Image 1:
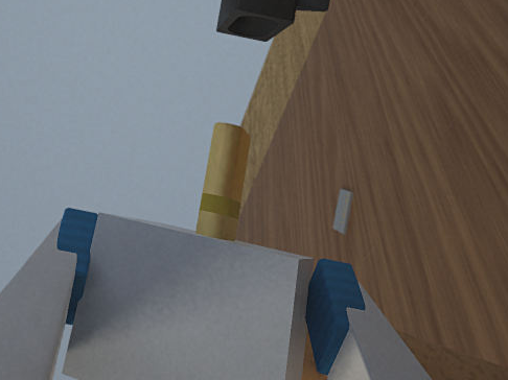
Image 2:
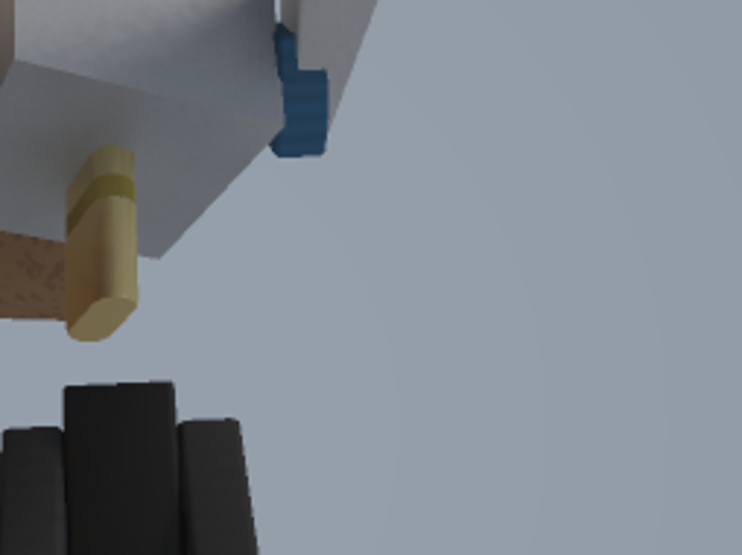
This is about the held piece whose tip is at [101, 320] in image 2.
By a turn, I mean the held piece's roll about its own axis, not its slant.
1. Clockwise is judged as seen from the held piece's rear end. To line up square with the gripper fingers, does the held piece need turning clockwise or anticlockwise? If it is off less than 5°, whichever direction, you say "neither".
Clockwise
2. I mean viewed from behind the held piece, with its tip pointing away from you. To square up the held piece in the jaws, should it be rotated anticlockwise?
No
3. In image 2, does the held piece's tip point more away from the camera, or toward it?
Toward
